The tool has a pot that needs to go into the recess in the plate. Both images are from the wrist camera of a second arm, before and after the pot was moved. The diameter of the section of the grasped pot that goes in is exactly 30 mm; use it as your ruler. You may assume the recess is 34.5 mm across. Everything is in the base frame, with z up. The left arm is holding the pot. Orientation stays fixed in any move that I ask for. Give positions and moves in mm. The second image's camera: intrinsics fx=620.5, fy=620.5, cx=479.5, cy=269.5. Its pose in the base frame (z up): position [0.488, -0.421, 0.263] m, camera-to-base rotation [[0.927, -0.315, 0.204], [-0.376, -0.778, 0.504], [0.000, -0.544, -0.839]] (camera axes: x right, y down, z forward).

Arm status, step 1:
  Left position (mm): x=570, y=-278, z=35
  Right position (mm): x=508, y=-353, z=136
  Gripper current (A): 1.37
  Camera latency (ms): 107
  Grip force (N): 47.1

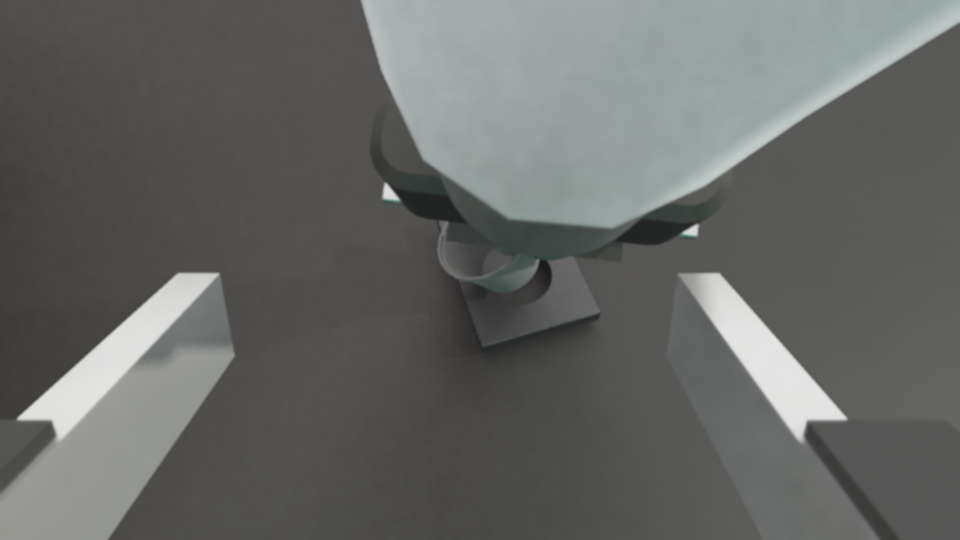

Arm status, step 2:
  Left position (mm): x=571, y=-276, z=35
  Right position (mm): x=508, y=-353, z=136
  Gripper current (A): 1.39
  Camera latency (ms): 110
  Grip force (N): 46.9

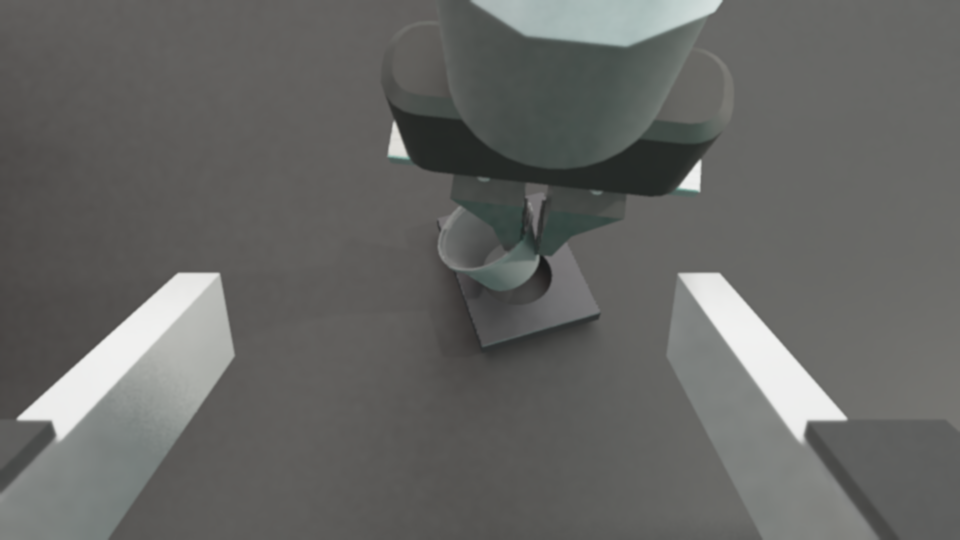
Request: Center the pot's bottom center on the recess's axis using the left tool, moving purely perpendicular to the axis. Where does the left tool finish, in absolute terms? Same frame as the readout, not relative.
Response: x=574, y=-278, z=35
